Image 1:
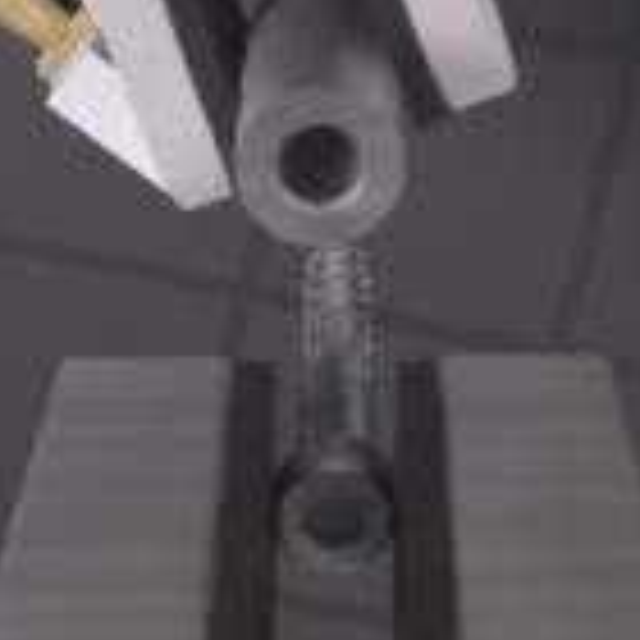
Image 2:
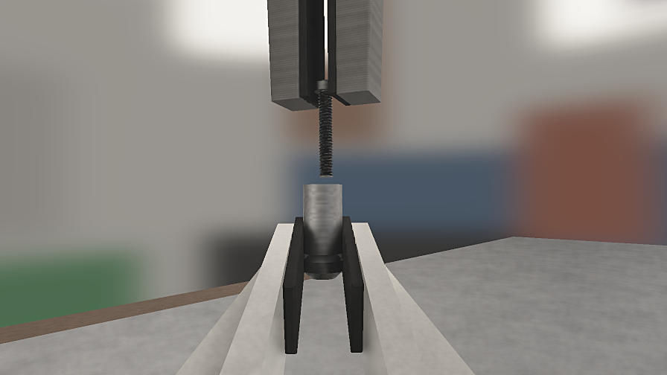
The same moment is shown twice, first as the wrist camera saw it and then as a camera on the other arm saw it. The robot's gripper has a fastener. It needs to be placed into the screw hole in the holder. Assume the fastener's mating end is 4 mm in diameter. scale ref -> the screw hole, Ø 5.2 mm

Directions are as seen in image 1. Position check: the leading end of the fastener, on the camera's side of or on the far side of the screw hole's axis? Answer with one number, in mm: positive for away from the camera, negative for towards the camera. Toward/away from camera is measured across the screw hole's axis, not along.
+5.7
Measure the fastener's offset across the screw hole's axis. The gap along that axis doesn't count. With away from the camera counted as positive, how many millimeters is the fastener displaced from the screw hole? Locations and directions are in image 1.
5.7 mm
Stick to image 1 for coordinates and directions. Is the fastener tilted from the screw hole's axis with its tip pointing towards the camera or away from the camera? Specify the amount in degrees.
0.0 degrees
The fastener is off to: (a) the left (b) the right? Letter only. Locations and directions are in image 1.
b
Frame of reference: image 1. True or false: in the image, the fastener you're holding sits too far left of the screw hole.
False
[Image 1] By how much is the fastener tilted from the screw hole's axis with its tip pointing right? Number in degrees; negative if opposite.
0.0
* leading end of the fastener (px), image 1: (337, 273)
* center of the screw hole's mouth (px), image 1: (319, 167)
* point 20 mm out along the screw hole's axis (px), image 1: (314, 328)
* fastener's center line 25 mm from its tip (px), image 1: (334, 504)
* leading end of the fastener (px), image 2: (326, 177)
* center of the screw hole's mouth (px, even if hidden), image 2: (322, 184)
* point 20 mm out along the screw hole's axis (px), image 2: (321, 109)
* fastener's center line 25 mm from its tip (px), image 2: (325, 87)
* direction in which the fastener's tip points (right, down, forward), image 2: [0.01, 1.00, -0.04]
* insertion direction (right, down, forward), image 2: [0.01, 1.00, -0.04]
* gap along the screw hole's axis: 2.4 mm
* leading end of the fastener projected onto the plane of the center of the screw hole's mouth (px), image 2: (326, 185)
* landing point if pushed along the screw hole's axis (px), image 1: (337, 255)
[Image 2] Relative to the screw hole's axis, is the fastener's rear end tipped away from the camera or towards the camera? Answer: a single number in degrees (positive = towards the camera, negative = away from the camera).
0.0
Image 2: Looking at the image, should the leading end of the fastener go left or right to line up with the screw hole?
left
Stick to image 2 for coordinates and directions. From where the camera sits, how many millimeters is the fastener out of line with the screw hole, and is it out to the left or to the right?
1.0 mm, to the right
